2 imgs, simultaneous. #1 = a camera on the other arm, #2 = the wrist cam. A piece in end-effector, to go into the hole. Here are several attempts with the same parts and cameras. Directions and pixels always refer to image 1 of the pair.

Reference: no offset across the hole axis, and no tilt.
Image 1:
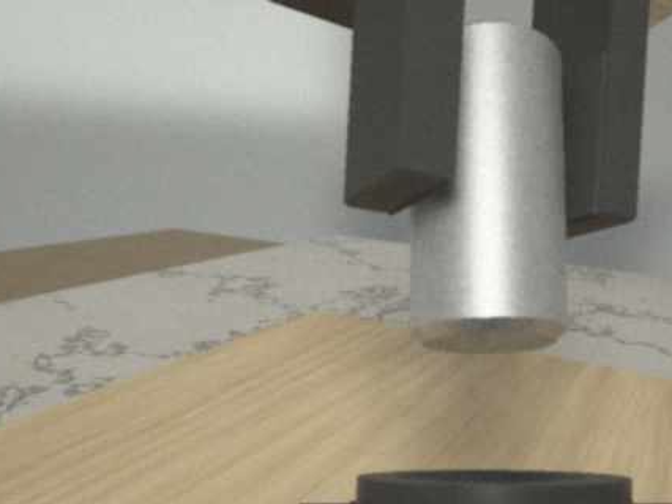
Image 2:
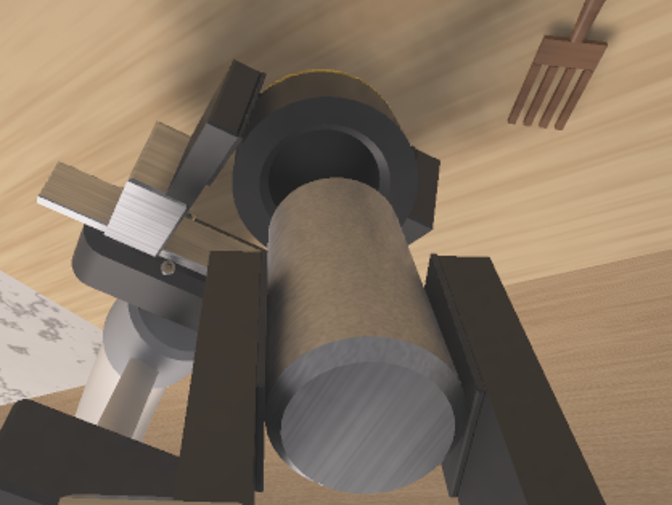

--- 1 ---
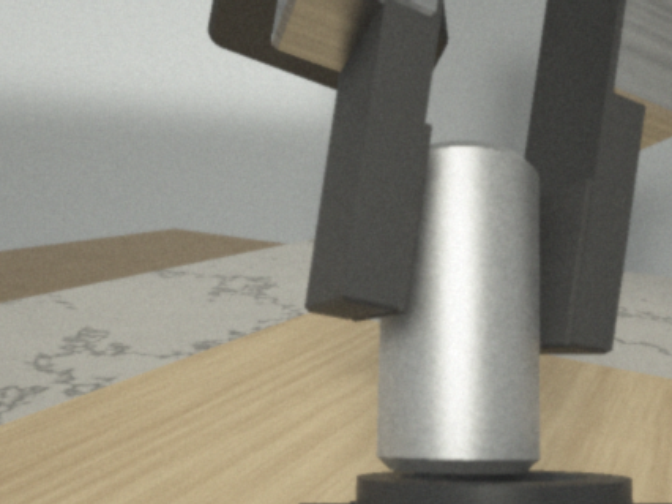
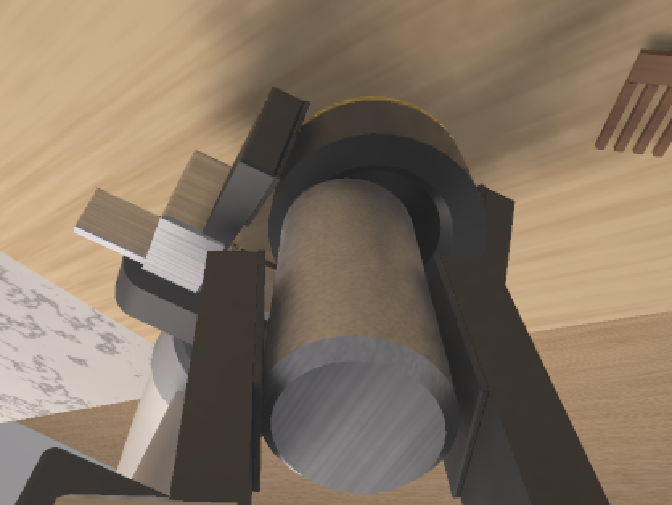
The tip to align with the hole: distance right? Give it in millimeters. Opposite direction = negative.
5
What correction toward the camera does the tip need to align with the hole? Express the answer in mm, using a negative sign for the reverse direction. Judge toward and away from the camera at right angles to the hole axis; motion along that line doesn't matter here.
-2
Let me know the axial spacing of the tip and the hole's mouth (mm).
1 mm

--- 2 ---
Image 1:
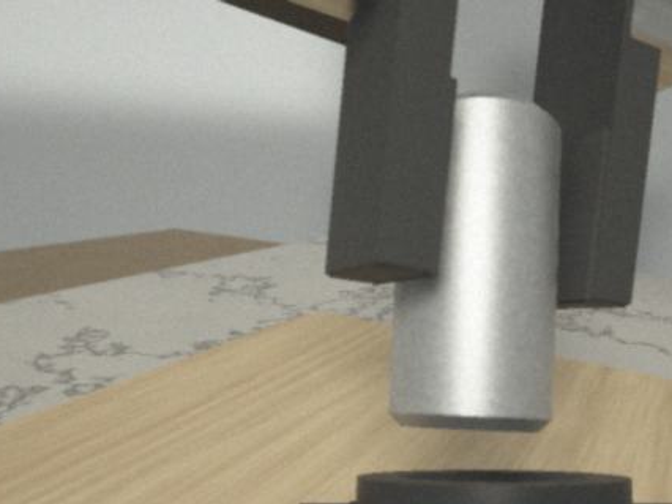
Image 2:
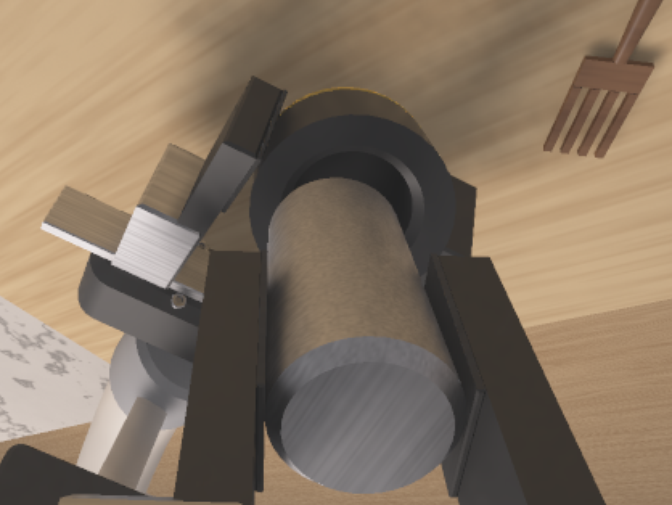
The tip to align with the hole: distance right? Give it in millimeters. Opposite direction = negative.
3
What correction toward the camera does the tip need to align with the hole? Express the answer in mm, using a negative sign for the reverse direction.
-3
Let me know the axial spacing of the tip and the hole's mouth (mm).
7 mm
